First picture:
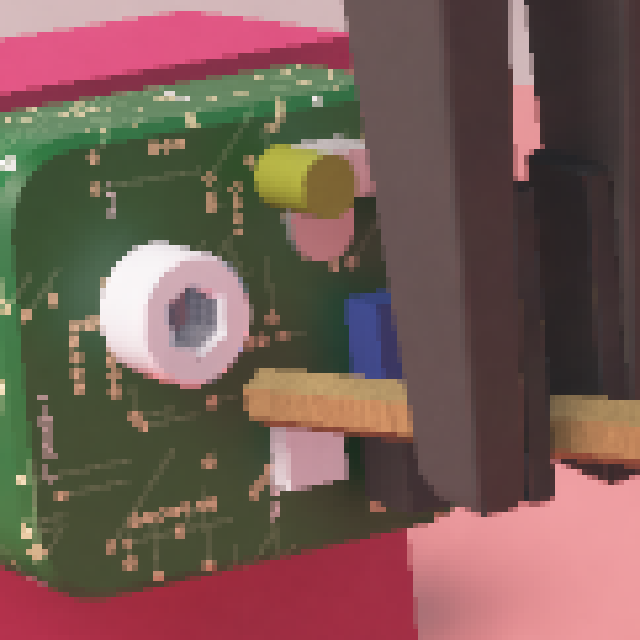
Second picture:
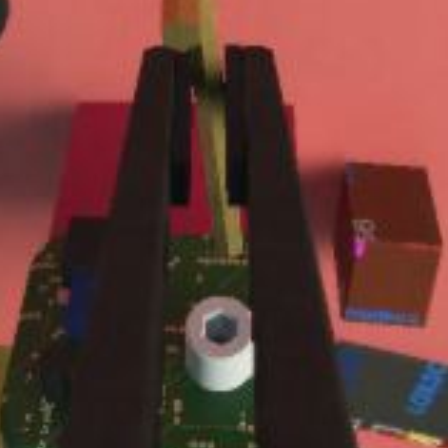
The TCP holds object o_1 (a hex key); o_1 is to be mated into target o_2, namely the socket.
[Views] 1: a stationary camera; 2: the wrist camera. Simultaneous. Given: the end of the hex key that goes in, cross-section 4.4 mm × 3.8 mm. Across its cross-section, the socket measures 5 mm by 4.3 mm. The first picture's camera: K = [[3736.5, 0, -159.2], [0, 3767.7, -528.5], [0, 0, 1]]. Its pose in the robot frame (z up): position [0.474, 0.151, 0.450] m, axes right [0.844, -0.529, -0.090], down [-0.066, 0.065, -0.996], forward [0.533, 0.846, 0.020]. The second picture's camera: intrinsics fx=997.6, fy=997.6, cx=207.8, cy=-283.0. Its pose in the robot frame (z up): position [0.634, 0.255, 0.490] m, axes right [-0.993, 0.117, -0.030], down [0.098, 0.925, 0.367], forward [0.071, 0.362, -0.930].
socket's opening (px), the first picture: (196, 320)
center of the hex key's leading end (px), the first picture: (263, 397)
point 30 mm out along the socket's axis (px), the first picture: (410, 381)
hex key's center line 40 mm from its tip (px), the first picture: (617, 431)
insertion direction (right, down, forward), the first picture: [-0.43, 0.06, 0.90]
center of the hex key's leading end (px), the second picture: (229, 246)
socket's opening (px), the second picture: (220, 326)
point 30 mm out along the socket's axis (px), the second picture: (220, 170)
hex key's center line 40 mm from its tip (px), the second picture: (203, 42)
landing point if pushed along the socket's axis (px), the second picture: (229, 302)
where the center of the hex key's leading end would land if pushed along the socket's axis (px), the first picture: (187, 373)

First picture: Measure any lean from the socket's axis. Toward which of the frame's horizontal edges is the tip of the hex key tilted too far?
Toward the bottom edge

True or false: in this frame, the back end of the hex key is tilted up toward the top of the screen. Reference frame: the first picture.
True

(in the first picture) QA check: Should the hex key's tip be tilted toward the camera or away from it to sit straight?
The tip should be tilted 3° away from the camera.

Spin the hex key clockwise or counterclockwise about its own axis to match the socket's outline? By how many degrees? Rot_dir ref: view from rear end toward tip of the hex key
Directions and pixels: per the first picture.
clockwise, 2°

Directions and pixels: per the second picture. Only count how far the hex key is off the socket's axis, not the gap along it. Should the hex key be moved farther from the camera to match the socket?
No

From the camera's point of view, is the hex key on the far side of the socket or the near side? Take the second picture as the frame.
The far side
